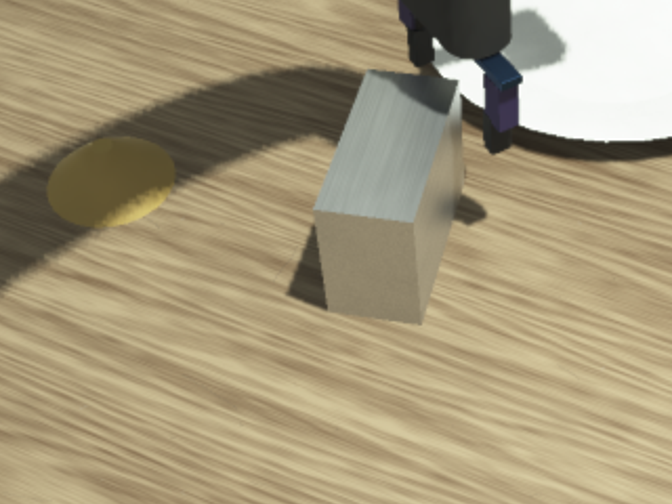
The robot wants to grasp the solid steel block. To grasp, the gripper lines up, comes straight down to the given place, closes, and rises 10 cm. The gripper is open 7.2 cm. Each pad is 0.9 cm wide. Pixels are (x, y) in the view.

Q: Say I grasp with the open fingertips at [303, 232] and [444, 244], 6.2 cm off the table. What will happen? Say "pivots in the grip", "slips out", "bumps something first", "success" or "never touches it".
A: slips out
